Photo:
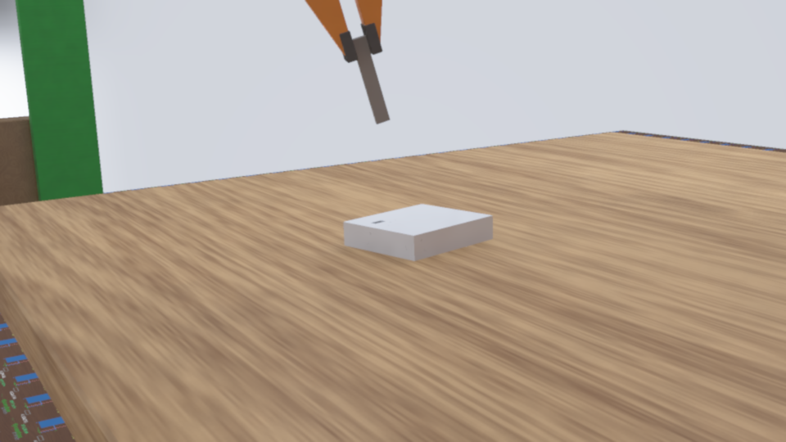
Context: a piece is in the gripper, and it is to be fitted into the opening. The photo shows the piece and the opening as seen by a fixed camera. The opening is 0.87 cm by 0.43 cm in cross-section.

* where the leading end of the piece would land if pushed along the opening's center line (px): [386, 223]
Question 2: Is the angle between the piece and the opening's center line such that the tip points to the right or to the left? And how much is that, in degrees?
right, 14°
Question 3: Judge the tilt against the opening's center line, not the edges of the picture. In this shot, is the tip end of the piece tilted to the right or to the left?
It's tilted to the right.
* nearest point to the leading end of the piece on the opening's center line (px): [374, 120]
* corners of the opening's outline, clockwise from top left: [370, 222], [381, 220], [385, 221], [375, 223]
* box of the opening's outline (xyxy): [370, 220, 385, 223]
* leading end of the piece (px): [382, 121]
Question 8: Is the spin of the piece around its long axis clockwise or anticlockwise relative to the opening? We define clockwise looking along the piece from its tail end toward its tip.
clockwise
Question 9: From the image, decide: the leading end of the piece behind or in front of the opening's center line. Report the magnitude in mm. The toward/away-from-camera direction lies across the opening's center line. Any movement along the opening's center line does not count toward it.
Can't tell exactly from this view: probably between 14 mm in front and 2 mm in front. I'd look again from closer, or from another side.
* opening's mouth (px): [378, 222]
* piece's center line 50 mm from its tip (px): [359, 41]
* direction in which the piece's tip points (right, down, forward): [0.27, 0.89, 0.37]
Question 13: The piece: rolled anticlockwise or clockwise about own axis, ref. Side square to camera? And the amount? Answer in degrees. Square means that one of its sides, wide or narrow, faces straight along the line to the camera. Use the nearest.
Can't tell exactly from this view: somewhere between 10° clockwise and 23° anticlockwise. I'd look again from closer, or from another side.
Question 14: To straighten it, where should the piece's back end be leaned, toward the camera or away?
It should be leaned away from the camera.
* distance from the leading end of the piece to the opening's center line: 8 mm
